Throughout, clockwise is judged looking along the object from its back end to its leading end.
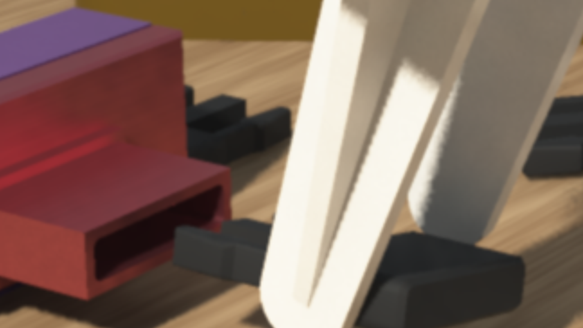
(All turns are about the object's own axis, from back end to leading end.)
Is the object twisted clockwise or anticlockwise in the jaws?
clockwise
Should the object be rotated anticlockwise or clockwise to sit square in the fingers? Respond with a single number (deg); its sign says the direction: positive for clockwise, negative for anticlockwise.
-17
